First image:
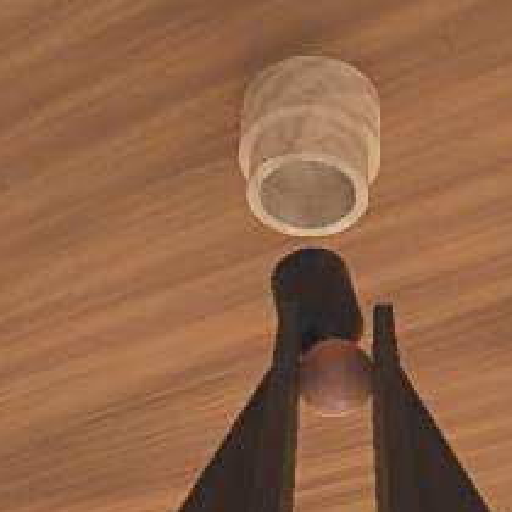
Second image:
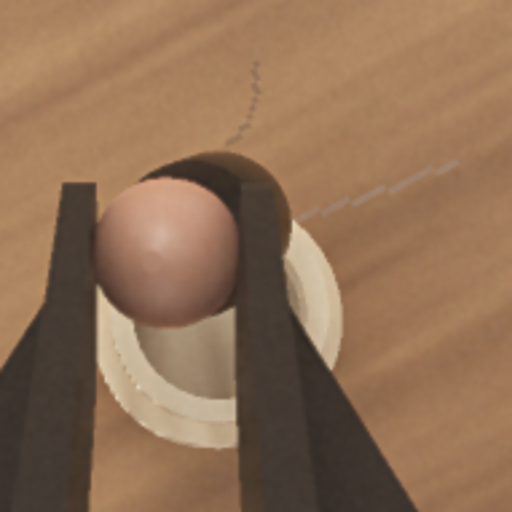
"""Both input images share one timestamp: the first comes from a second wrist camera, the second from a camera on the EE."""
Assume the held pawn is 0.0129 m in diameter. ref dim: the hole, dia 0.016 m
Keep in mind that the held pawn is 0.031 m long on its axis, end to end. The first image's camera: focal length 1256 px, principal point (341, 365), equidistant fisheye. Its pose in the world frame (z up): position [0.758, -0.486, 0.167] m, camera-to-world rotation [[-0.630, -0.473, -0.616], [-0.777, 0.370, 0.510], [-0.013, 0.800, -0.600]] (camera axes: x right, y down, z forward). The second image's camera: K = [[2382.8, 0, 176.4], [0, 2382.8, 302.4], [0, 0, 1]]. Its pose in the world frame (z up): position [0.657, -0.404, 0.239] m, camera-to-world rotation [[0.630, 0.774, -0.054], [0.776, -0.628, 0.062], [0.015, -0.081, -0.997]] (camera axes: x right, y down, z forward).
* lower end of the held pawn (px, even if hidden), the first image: (309, 277)
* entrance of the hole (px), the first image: (307, 195)
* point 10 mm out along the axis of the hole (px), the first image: (305, 240)
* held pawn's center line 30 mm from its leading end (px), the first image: (342, 402)
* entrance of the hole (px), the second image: (219, 312)
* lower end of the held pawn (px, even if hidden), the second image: (218, 224)
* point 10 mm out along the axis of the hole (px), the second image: (223, 303)
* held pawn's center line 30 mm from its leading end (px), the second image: (153, 261)
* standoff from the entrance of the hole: 12.1 mm
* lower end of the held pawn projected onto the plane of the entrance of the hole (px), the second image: (214, 239)
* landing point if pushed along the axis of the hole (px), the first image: (311, 223)
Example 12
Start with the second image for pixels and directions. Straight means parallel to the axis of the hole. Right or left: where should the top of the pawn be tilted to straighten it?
right
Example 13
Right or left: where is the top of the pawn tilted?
left
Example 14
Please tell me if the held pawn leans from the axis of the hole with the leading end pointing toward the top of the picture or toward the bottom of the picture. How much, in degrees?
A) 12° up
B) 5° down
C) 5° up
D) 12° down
A
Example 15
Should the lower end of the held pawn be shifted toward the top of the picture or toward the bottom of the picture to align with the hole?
down
